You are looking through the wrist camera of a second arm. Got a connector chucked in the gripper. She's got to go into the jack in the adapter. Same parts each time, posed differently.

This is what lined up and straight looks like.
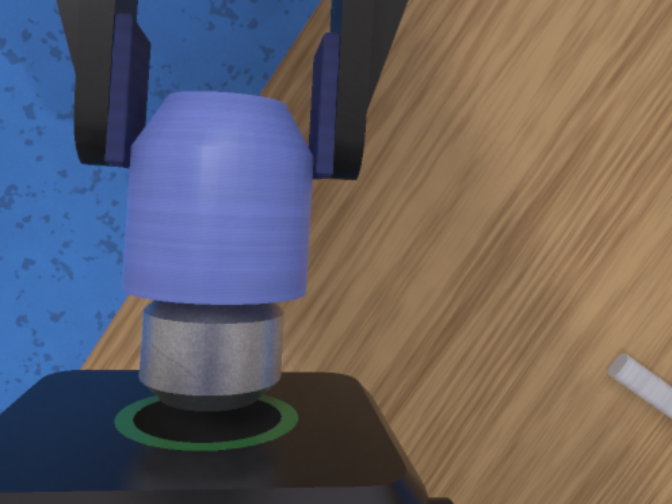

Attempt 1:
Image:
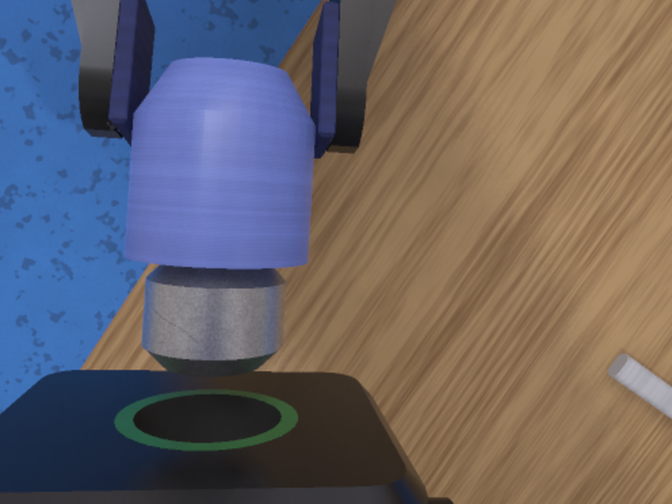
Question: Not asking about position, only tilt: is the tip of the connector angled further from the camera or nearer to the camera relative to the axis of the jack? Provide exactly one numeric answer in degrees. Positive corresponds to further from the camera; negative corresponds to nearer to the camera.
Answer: 0
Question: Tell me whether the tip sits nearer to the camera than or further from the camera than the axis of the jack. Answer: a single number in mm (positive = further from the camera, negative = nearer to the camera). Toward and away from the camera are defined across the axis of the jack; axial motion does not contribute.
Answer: 0
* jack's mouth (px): [209, 416]

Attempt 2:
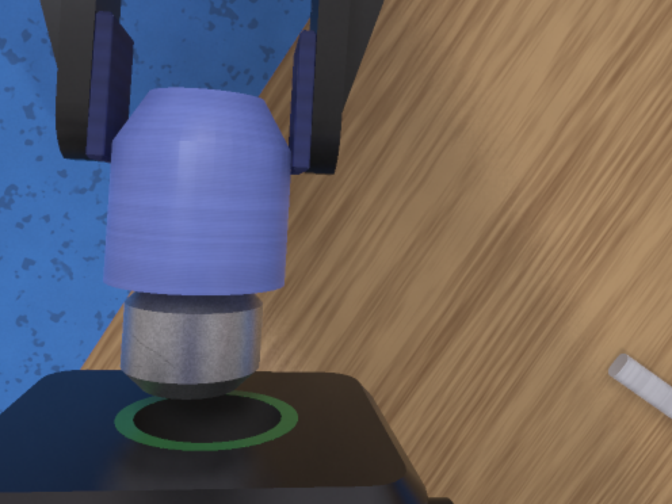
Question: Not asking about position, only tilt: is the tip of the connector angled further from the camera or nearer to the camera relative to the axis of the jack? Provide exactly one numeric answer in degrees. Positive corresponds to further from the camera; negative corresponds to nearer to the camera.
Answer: 0
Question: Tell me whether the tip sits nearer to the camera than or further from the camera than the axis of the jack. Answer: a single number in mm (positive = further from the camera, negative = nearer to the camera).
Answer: 3
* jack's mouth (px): [209, 416]

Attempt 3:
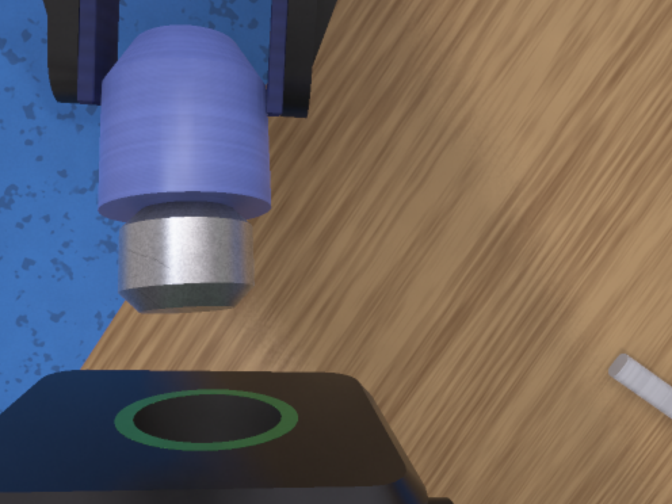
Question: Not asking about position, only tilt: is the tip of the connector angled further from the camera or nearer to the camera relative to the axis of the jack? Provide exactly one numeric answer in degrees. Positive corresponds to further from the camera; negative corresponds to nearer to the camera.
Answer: -14
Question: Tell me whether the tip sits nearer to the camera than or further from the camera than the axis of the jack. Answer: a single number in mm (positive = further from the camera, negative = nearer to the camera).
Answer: 4
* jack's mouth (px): [209, 416]
